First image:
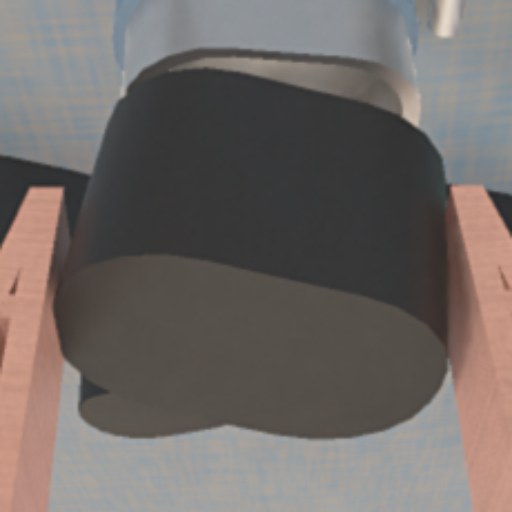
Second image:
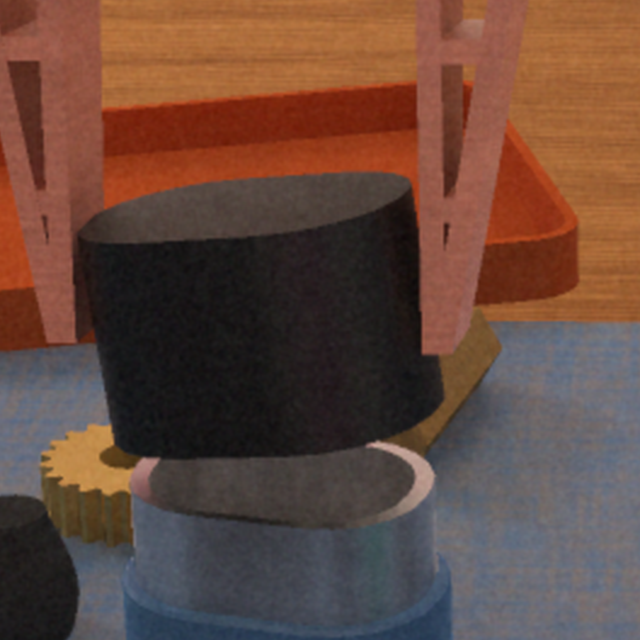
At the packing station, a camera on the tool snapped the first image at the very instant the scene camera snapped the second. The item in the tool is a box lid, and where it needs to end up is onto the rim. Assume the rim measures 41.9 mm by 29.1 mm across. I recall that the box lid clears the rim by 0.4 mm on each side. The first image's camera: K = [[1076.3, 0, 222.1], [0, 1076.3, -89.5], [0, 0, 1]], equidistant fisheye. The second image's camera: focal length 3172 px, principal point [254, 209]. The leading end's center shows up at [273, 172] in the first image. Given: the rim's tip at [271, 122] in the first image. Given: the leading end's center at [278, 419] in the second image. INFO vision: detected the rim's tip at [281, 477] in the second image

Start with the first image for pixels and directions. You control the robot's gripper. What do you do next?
Swing the box lid's back end 8° to the right and 7° away from the viewer, pivoting on its leading end. Roll it 5° anticlockwise, as seen from its back end. Then guide it straight on.

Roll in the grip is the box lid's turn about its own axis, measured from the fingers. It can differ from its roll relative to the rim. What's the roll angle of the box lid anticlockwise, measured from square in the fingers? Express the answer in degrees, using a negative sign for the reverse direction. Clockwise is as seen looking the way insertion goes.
-12

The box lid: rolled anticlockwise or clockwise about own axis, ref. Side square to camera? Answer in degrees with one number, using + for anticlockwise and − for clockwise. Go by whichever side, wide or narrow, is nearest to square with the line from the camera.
-9

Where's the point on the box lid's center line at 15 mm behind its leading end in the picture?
[261, 259]

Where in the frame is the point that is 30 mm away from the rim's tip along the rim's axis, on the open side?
[280, 310]

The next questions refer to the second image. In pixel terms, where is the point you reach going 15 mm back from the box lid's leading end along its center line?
[260, 313]

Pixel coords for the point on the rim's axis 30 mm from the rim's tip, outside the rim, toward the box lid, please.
[272, 273]

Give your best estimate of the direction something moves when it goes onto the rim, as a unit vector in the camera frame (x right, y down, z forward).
[0.04, 0.94, 0.35]

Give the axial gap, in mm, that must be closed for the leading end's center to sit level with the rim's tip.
8.7 mm

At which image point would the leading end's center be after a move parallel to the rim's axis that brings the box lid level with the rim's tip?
[281, 477]

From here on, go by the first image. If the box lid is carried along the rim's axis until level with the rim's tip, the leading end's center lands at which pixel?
[270, 122]
